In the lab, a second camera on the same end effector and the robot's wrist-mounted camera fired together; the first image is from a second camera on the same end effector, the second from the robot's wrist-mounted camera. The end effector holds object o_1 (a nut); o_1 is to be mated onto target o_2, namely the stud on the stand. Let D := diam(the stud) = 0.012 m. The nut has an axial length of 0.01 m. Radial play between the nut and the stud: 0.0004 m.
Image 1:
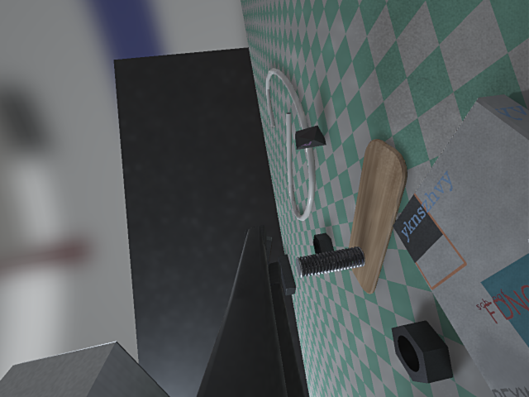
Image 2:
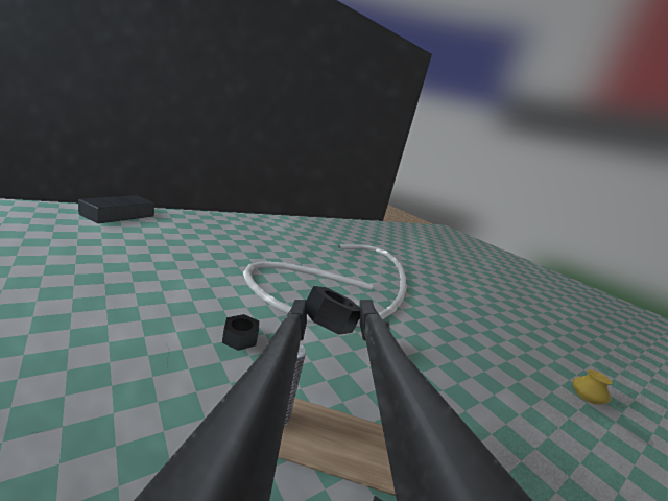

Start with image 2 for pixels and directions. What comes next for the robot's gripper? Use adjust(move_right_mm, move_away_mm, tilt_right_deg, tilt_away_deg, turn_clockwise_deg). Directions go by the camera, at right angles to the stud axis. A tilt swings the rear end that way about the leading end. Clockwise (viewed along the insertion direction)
adjust(-10.9, -1.2, -13, -14, 0)
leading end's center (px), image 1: (269, 256)
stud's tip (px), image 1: (298, 267)
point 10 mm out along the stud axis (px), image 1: (281, 270)
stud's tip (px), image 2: (292, 348)
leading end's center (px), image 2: (327, 320)
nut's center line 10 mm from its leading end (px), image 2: (338, 298)
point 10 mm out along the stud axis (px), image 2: (296, 328)
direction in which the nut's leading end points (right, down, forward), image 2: [-0.45, 0.89, 0.08]
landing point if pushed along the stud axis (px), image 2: (318, 353)
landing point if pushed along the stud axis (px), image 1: (297, 251)
